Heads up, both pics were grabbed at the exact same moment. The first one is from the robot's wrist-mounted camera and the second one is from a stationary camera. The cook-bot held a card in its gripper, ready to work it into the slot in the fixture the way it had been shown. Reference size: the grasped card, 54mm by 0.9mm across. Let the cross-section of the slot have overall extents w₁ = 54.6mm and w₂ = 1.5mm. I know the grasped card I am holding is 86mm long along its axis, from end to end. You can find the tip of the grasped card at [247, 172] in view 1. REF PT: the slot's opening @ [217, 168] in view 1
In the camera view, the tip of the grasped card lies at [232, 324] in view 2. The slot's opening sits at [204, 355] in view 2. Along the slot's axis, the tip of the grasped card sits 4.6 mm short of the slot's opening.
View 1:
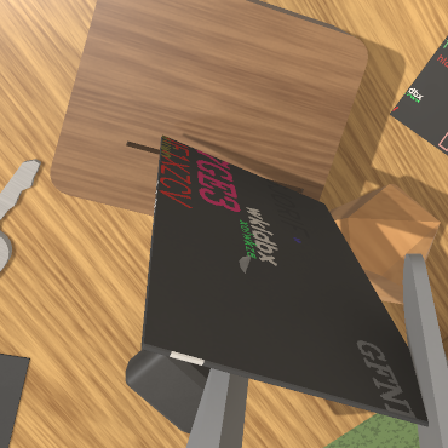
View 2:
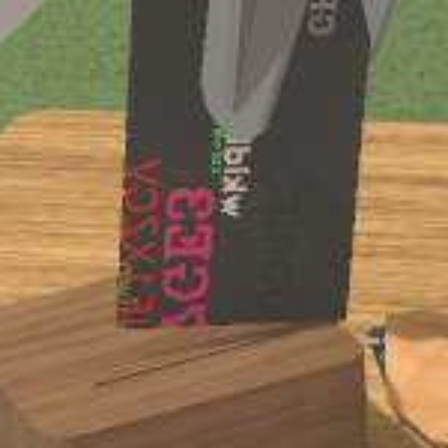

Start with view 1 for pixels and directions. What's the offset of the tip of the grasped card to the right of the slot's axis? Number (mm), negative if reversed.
9
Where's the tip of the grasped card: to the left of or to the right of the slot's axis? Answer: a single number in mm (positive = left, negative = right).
-9
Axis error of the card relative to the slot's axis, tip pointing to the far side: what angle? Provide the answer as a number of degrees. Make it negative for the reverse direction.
-2
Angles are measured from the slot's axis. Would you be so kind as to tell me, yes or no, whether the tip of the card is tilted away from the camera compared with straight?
No
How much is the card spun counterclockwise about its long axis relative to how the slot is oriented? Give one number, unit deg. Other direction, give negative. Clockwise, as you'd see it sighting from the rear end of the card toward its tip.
-11
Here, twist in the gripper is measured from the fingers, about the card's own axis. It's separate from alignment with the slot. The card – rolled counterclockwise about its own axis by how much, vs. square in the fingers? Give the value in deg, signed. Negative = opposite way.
-31
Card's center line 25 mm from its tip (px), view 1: [259, 209]
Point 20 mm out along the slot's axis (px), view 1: [212, 193]
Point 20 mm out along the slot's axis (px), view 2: [197, 276]
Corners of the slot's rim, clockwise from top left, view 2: [95, 383], [308, 326], [310, 328], [98, 386]
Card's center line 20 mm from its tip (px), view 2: [237, 242]
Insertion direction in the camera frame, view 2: [0.06, 0.88, 0.47]
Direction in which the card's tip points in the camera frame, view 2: [-0.07, 0.91, 0.42]
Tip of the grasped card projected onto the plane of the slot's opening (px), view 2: [233, 342]
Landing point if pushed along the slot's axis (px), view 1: [247, 167]
